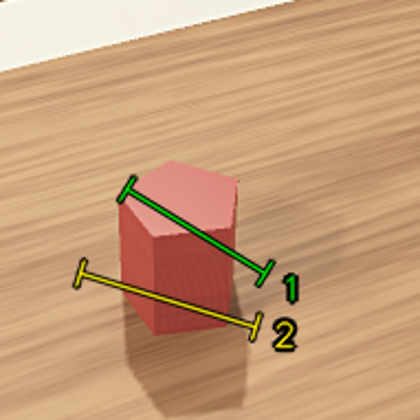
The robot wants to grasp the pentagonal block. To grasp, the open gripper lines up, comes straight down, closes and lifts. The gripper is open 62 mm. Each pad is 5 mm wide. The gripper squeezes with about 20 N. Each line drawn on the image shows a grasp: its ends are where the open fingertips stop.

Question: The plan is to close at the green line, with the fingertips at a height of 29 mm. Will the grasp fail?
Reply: No.
